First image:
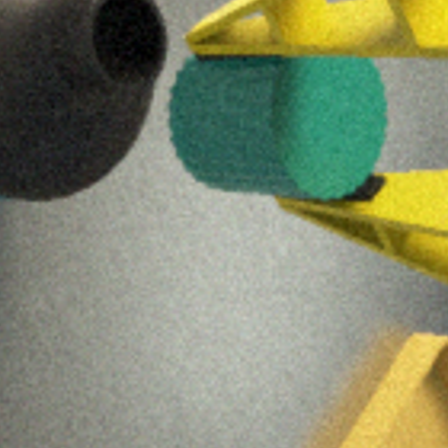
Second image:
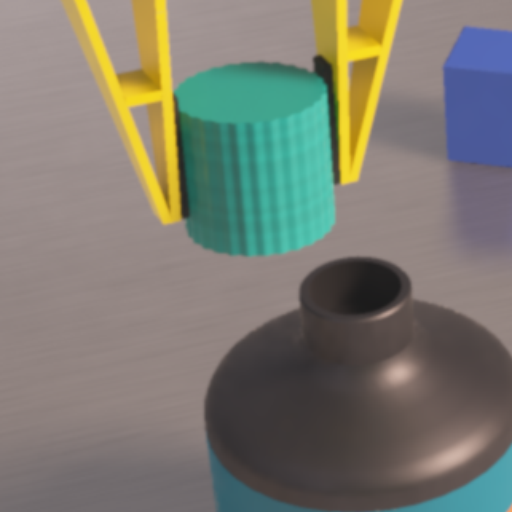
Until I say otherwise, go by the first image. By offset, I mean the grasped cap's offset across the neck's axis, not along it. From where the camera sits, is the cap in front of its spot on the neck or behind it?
behind
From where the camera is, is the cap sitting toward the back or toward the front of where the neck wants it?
back
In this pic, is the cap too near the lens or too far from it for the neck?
Too far
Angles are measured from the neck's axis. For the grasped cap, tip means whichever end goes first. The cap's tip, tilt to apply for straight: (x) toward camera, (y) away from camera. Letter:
x
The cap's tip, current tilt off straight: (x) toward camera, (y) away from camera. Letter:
y
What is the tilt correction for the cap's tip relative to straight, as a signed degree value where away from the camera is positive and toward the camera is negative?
-7°
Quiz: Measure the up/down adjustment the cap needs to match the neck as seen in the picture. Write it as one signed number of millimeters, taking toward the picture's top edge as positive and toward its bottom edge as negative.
+15 mm
